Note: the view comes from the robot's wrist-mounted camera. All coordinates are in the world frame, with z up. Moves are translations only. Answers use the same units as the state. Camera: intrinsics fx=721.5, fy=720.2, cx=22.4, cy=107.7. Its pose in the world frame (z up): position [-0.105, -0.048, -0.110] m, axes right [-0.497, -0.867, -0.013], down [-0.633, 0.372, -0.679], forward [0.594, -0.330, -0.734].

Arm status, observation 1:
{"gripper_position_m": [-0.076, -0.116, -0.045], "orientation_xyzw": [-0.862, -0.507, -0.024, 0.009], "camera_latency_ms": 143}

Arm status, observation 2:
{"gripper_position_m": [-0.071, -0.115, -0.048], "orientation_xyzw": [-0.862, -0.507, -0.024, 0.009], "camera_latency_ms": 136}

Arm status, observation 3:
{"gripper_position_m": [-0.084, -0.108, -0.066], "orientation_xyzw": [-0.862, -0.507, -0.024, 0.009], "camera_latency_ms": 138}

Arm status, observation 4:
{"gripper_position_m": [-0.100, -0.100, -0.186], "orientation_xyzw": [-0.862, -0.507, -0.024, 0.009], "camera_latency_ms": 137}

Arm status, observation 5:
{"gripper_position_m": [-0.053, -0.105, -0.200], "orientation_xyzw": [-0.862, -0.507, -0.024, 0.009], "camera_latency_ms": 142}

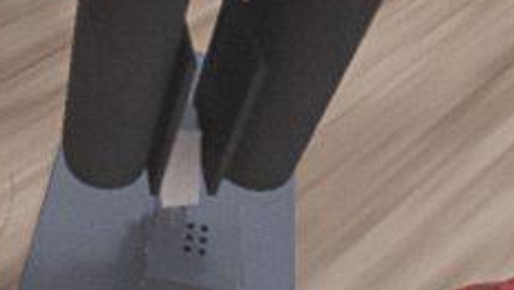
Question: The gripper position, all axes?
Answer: [-0.053, -0.105, -0.200]
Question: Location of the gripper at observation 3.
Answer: [-0.084, -0.108, -0.066]
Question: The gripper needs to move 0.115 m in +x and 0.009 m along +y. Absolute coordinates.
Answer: [0.062, -0.096, -0.200]
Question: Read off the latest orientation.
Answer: [-0.862, -0.507, -0.024, 0.009]
